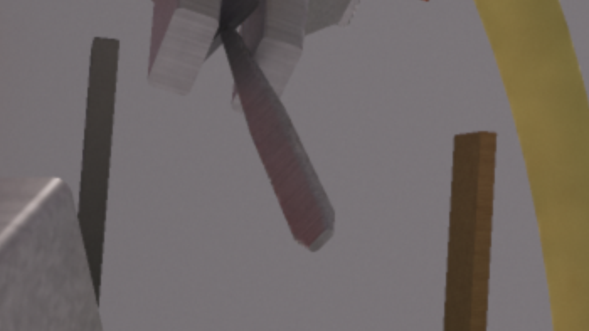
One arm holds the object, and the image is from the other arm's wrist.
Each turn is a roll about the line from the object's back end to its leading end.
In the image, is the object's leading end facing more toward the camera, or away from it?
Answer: Toward

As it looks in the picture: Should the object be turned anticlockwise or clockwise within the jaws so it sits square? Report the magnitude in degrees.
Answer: Anticlockwise, 22°

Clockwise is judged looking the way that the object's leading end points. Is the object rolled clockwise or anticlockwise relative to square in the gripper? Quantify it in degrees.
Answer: Anticlockwise, 22°

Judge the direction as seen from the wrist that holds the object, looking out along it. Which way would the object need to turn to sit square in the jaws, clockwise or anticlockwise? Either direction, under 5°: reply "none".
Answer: Clockwise

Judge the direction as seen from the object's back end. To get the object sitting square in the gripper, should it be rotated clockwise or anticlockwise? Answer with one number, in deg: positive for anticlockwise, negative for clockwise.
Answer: -22
